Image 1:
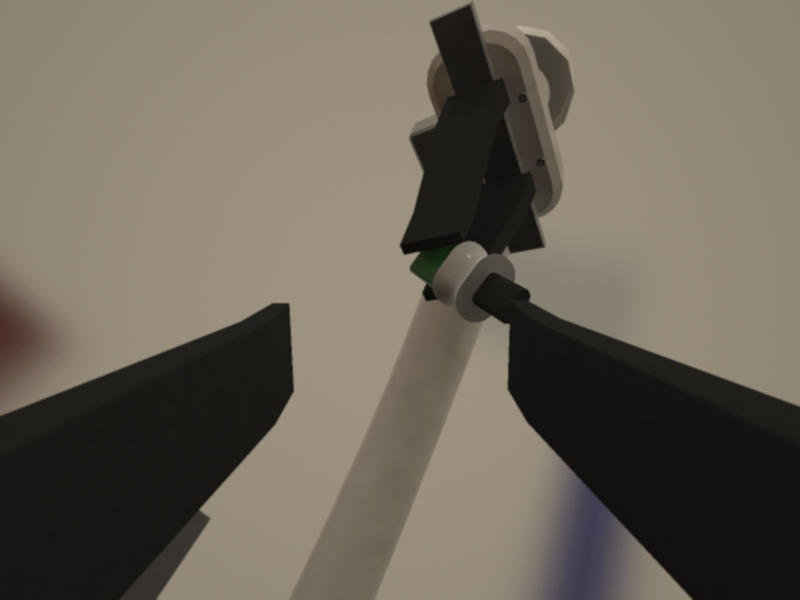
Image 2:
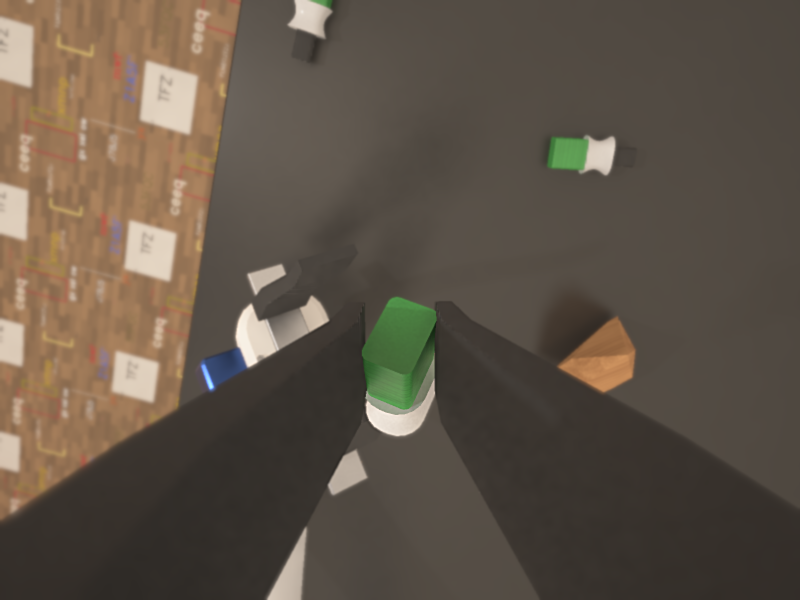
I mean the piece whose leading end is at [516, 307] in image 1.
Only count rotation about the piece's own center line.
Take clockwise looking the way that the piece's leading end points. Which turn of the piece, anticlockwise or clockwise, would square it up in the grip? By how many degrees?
24.5° anticlockwise

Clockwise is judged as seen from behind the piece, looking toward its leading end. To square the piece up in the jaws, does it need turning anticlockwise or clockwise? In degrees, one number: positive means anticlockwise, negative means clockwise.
24.5

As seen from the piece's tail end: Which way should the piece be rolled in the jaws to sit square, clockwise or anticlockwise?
Anticlockwise

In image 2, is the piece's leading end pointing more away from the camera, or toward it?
Away
